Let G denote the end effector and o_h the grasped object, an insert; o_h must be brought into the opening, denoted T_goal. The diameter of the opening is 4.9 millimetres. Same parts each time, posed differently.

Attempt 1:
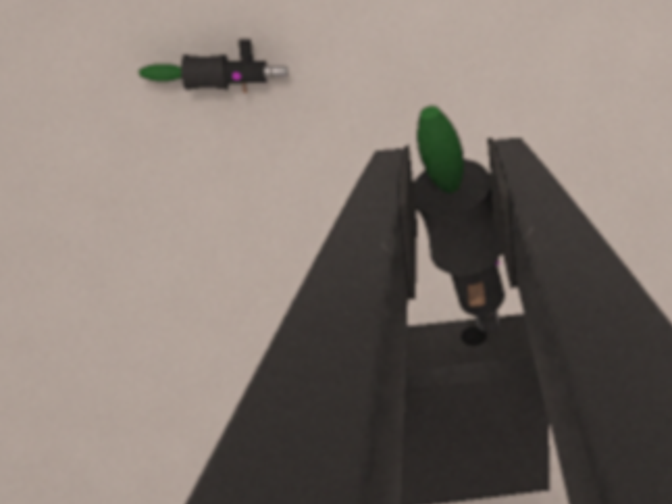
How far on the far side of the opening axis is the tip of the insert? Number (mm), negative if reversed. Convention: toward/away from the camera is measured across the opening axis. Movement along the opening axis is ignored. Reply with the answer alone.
1.9
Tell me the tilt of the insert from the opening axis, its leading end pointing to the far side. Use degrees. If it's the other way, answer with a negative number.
1
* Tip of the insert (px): (489, 324)
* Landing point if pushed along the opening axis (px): (489, 326)
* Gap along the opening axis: 0.4 mm

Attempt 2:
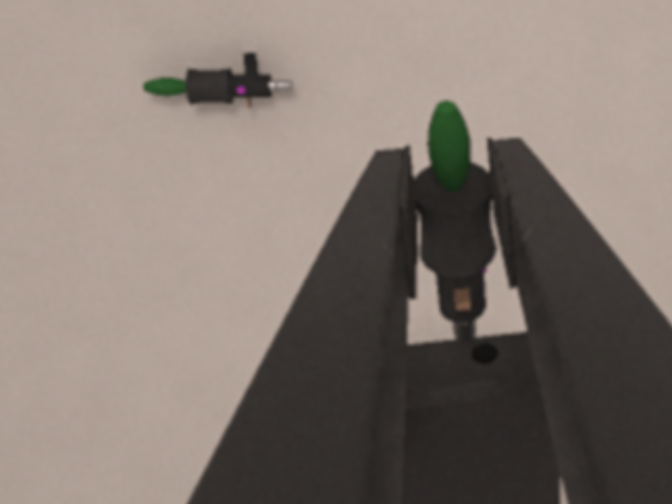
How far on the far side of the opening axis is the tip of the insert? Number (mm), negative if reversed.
4.2
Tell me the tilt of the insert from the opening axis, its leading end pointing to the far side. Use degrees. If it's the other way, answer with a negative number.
-1
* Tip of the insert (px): (465, 335)
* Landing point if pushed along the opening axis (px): (465, 337)
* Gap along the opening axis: 0.6 mm

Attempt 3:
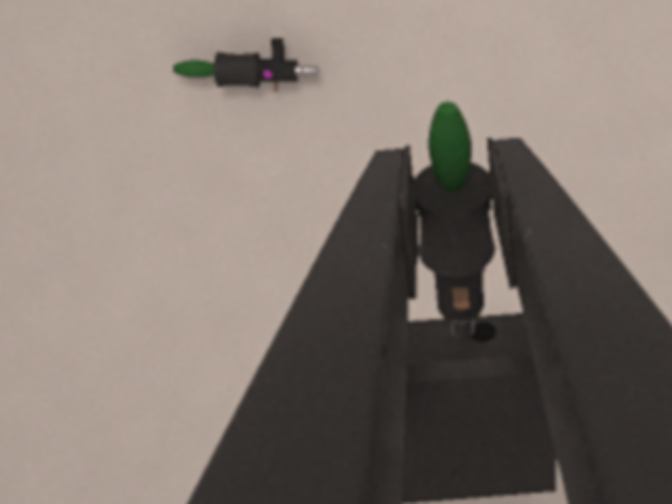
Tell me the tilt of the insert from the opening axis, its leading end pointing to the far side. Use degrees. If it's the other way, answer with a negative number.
0
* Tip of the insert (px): (462, 333)
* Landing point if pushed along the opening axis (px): (462, 333)
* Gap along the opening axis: 0.2 mm

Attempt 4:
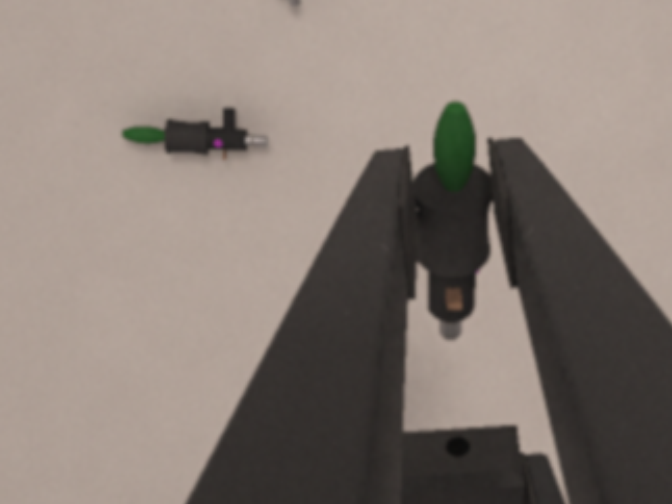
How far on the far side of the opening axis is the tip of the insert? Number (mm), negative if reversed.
3.9
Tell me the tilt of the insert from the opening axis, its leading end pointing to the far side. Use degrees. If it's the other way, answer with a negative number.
0
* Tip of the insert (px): (450, 333)
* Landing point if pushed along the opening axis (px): (448, 430)
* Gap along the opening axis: 29.4 mm

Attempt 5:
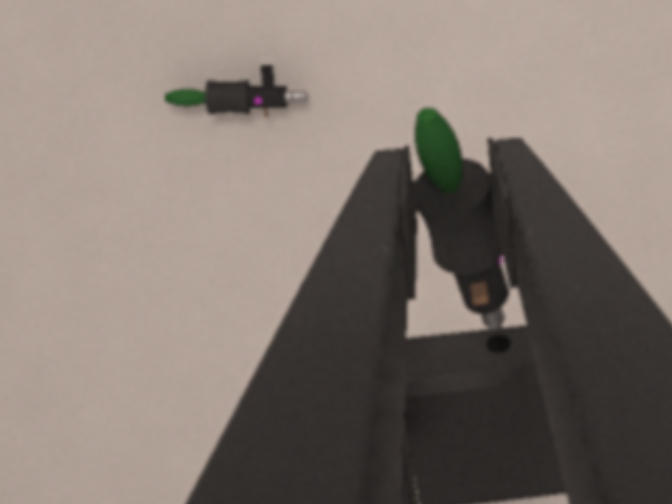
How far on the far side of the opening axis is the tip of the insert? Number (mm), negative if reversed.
-3.6
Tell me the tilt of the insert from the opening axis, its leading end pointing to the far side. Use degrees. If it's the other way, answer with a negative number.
3
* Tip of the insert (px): (494, 322)
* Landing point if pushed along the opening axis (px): (497, 358)
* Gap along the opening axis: 10.5 mm

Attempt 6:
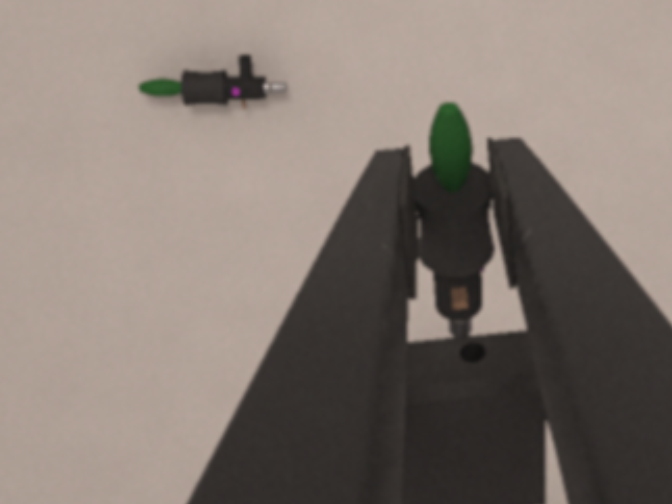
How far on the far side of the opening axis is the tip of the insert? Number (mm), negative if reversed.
1.2
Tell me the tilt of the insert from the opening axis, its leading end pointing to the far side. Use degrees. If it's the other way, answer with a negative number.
0
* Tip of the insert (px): (460, 332)
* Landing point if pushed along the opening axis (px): (462, 348)
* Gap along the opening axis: 4.7 mm

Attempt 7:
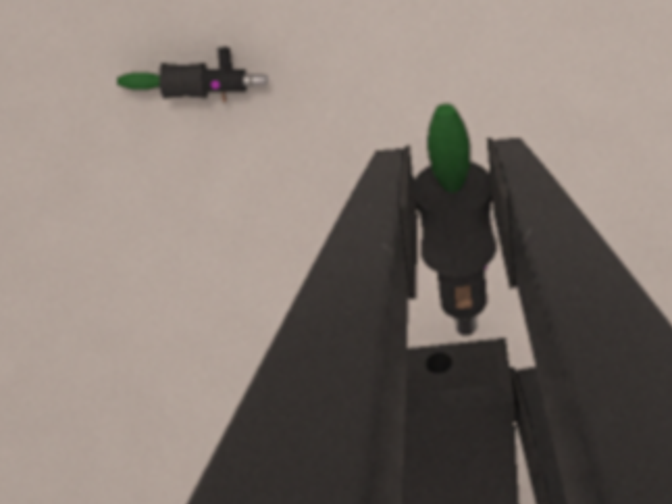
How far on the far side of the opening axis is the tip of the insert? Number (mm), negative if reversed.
6.3
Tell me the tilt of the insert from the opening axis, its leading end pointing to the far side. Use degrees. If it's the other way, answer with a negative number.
0
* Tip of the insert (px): (466, 329)
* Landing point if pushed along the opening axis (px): (466, 331)
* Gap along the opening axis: 0.6 mm

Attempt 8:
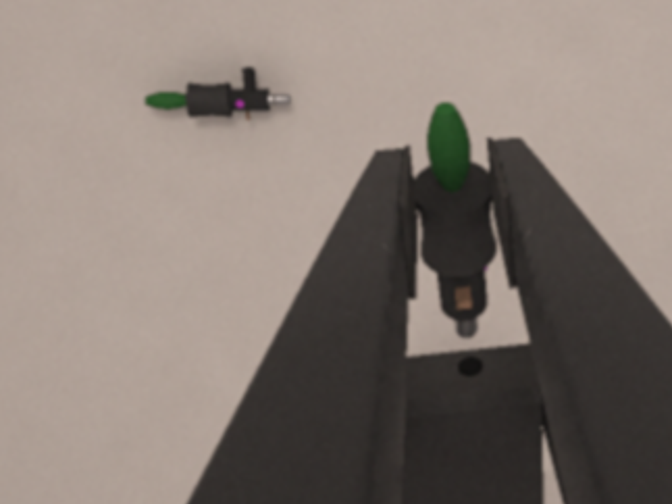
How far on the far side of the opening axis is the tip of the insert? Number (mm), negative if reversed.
0.0
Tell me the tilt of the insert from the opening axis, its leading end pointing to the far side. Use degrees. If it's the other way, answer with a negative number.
0
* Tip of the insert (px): (466, 331)
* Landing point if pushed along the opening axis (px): (470, 366)
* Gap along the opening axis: 10.2 mm
